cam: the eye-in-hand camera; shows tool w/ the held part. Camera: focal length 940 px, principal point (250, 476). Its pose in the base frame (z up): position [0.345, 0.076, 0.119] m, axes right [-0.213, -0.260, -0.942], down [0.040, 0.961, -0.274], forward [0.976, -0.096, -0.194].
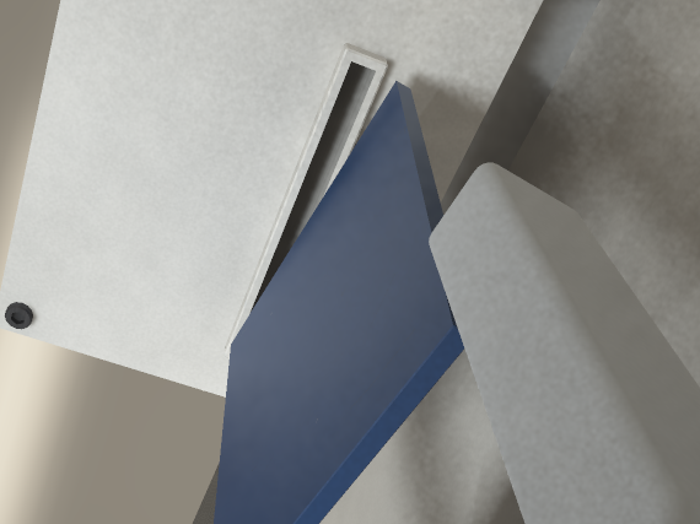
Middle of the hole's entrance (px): (297, 226)
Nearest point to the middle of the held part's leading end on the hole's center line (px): (298, 234)
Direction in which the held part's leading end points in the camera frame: [0.04, -0.66, 0.75]
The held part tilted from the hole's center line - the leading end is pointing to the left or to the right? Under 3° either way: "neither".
neither
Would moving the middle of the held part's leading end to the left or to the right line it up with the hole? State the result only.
Left
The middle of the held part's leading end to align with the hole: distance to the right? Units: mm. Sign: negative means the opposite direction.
-3.0
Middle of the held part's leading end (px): (311, 229)
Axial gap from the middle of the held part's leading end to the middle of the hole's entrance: 4.1 mm
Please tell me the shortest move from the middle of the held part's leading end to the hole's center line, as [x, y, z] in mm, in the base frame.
[1.5, 1.6, 2.3]
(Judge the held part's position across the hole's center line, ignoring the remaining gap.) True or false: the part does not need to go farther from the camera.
False
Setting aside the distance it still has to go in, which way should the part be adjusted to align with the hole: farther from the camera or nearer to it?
Farther
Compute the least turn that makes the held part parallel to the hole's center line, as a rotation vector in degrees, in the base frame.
[0, 0, 2]
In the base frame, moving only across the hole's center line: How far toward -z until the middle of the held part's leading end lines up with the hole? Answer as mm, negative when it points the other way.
-2.3
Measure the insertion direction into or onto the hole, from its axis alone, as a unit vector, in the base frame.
[0.73, -0.69, 0.00]
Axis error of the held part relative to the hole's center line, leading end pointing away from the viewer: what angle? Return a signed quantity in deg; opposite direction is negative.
-2
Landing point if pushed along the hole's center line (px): (311, 220)
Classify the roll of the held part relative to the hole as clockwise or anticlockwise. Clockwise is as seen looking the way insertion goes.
Clockwise
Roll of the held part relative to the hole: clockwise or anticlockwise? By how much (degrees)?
Clockwise, 9°
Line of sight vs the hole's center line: 24°
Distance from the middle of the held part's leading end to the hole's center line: 3.2 mm
